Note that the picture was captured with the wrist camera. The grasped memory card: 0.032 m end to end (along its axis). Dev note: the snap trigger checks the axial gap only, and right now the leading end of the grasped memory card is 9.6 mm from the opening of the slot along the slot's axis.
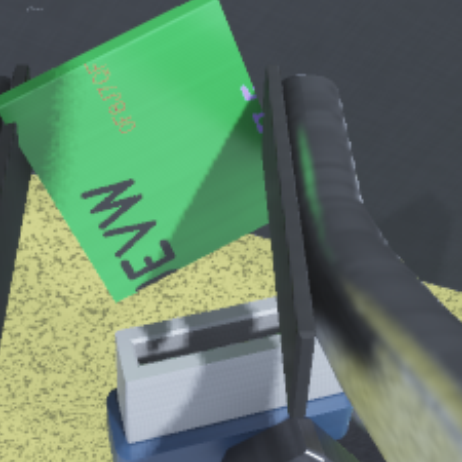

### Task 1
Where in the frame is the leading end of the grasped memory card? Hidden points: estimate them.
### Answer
(206, 248)
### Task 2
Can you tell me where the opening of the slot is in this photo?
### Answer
(237, 330)
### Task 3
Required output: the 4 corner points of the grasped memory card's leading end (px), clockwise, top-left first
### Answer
(111, 290), (293, 195), (301, 207), (116, 304)
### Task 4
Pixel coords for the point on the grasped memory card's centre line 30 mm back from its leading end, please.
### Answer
(113, 62)
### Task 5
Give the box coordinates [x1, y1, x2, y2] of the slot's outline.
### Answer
[133, 299, 338, 363]
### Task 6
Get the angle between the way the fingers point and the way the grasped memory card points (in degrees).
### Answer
89°
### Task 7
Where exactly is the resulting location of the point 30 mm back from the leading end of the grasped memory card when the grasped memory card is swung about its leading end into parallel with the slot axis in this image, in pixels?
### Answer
(217, 56)
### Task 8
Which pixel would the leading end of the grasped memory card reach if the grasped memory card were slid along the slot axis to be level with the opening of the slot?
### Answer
(204, 297)
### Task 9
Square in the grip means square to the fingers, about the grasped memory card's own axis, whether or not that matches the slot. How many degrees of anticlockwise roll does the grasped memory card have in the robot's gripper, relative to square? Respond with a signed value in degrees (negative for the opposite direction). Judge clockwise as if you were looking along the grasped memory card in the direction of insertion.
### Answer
+19
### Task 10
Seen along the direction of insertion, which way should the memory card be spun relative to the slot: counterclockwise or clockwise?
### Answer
It should be spun clockwise.
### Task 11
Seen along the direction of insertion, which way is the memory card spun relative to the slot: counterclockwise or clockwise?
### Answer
It's spun counterclockwise.
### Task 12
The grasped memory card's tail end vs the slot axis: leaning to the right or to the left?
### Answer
left
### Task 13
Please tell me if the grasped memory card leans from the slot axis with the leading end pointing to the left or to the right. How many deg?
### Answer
right, 20°
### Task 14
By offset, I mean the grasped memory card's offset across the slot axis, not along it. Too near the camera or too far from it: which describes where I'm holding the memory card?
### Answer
Too far from it.
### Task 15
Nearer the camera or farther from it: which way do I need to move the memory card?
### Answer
Nearer the camera.
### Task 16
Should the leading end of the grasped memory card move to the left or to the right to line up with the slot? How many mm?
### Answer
right, 4 mm
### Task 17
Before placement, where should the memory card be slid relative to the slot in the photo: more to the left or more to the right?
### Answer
It should be slid more to the right.
